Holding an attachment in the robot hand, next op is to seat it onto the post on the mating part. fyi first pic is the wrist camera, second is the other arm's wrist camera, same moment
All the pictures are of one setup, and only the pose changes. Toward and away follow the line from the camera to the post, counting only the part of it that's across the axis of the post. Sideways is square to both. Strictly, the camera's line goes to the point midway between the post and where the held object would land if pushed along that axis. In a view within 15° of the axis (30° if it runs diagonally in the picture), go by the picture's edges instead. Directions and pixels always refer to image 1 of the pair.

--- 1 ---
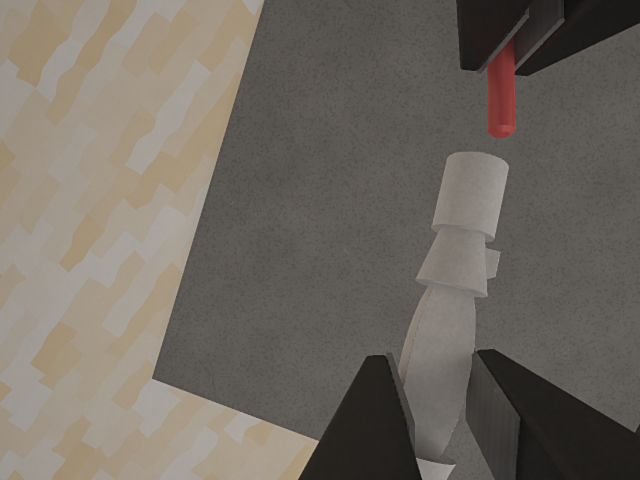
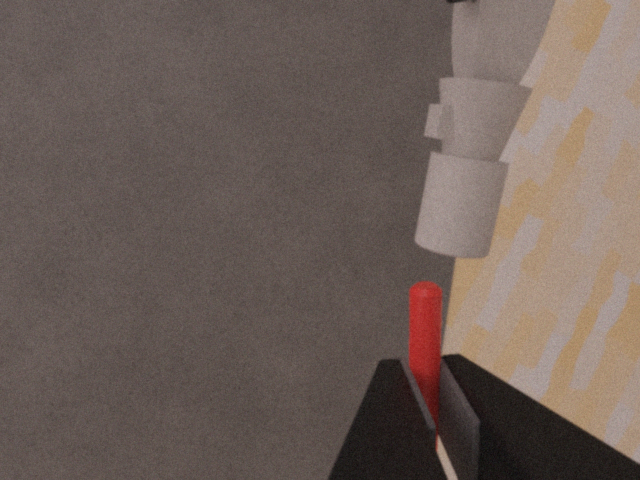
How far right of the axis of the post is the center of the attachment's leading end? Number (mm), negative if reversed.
-4.3
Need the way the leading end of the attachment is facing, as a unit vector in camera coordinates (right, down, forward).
[0.25, -0.96, 0.15]

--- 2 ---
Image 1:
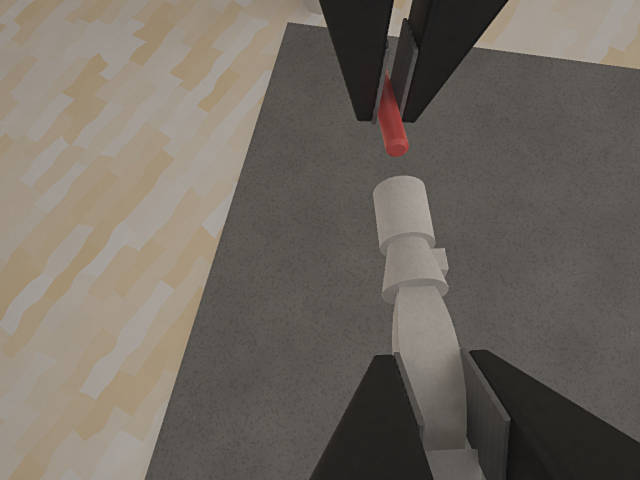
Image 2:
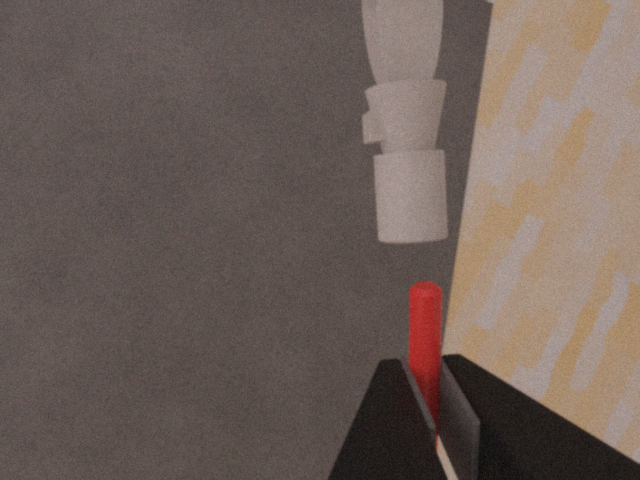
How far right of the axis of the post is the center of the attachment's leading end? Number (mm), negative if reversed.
-2.0
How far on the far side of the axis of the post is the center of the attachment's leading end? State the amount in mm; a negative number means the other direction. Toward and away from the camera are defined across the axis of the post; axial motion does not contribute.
6.6
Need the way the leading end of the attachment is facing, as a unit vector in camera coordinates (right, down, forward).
[-0.05, -0.86, 0.50]

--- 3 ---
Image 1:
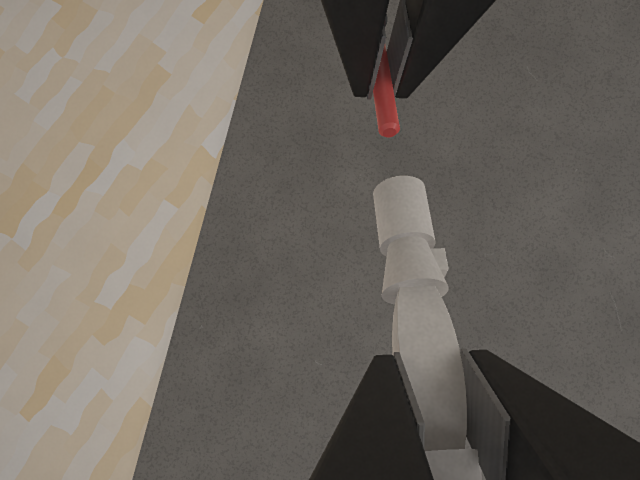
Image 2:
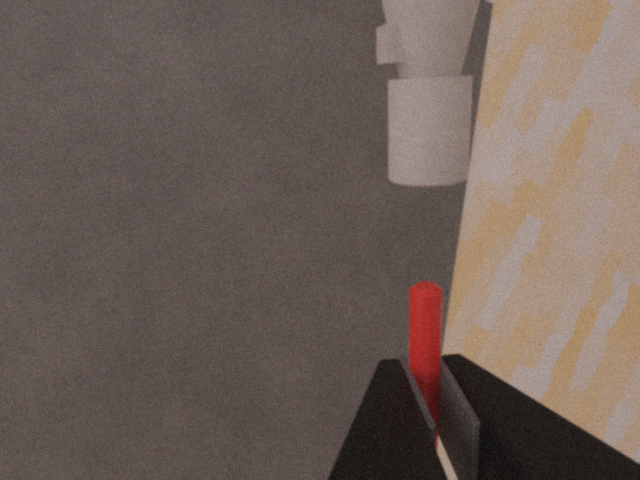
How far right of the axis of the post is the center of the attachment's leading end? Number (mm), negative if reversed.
0.0
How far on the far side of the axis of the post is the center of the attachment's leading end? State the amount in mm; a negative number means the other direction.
0.0
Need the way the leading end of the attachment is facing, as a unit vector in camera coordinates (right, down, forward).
[-0.05, -0.86, 0.50]

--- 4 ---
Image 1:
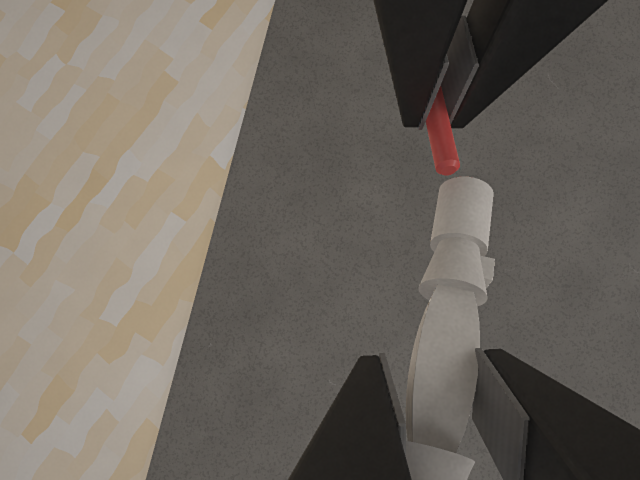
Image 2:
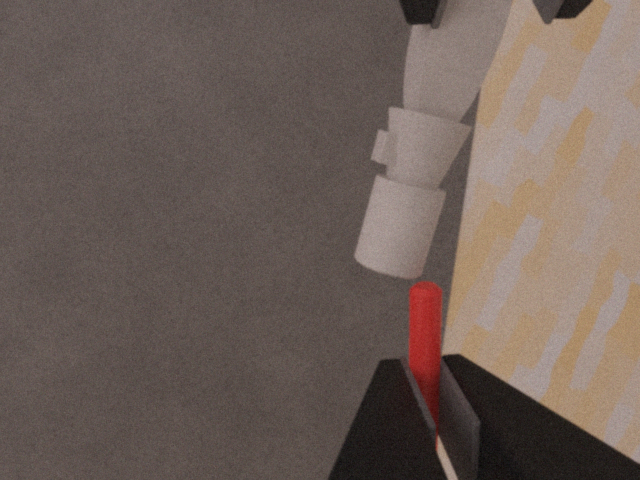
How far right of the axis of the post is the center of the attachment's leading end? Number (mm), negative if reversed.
2.5
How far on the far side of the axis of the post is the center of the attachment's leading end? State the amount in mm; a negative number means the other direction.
7.0
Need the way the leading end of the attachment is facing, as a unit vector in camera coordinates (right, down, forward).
[0.25, -0.85, 0.46]

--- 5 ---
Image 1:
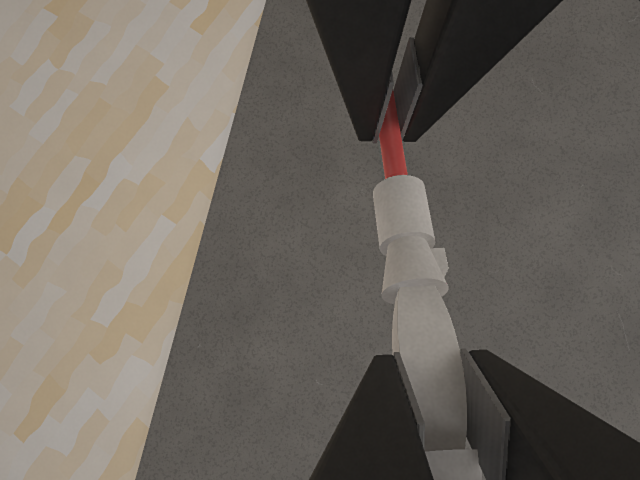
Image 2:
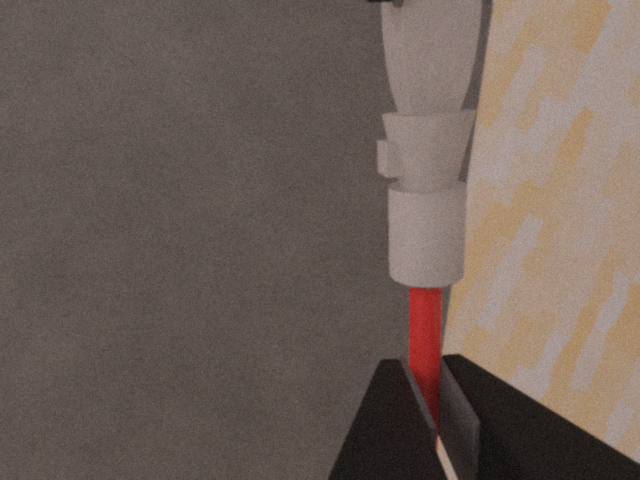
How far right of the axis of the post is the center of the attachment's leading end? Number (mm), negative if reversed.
0.0
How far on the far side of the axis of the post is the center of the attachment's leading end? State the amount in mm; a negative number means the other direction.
0.0
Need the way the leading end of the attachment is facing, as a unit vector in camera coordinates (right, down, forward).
[-0.05, -0.87, 0.50]

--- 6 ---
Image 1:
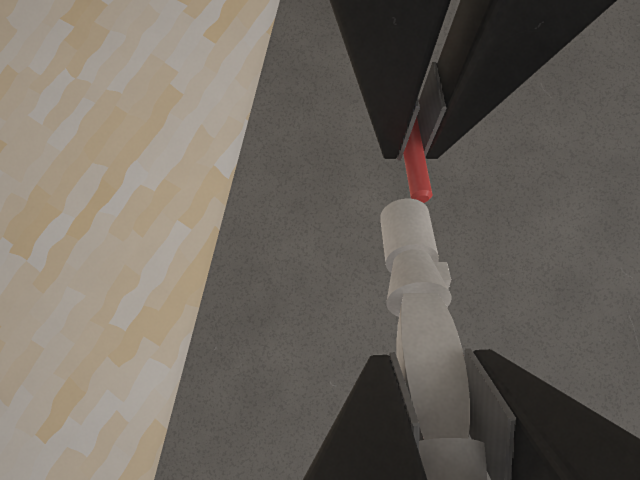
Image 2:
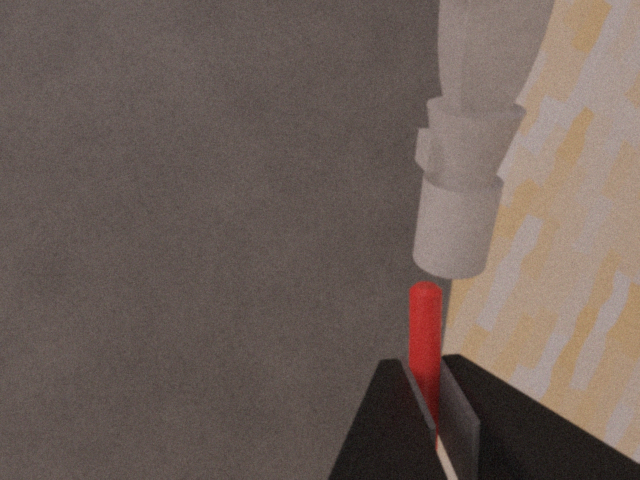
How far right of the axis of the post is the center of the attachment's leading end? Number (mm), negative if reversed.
-4.8
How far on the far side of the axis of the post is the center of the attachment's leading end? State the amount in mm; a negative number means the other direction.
0.7
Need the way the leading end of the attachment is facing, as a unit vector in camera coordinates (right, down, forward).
[0.00, -0.74, 0.67]
